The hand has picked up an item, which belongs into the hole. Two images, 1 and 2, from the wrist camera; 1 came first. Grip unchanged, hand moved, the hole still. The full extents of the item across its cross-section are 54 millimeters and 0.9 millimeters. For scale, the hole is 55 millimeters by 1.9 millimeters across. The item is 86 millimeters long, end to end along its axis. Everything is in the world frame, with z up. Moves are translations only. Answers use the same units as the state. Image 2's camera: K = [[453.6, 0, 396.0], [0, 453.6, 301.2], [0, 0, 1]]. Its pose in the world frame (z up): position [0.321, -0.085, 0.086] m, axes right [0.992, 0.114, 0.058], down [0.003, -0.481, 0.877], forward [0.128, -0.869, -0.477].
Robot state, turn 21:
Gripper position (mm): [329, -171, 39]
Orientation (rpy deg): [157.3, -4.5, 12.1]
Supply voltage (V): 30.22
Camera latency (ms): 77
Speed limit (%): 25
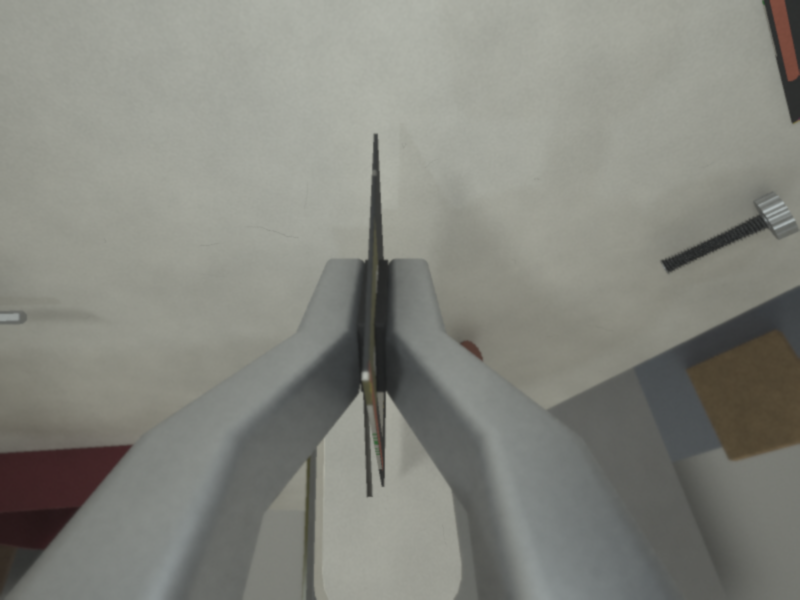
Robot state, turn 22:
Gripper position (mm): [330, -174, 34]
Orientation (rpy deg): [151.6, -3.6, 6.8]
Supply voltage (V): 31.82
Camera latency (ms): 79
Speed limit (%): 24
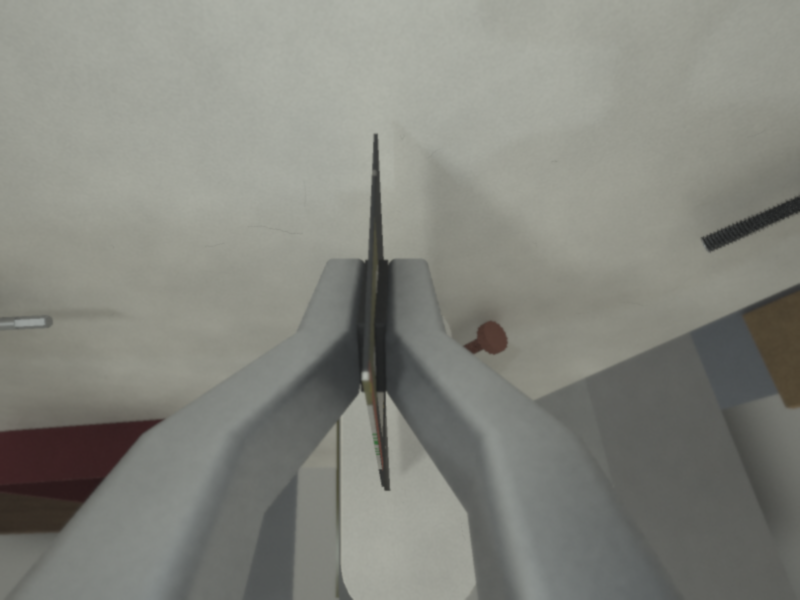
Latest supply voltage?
31.82 V
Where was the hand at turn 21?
[329, -171, 39]
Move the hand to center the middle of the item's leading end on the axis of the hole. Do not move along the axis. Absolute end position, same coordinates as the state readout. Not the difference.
[330, -174, 34]
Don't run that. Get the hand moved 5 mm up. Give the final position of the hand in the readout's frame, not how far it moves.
[330, -174, 39]
